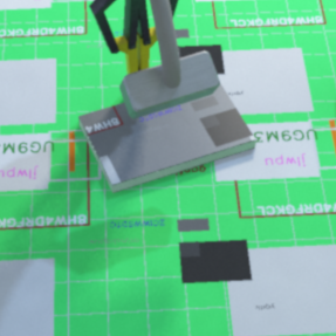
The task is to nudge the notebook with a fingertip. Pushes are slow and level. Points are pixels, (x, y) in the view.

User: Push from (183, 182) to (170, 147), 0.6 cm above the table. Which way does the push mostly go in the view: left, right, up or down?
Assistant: up

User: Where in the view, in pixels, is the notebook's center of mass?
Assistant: (166, 131)

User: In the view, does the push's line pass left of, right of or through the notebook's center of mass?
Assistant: Through it

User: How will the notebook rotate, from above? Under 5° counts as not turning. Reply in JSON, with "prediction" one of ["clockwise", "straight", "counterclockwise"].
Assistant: {"prediction": "straight"}
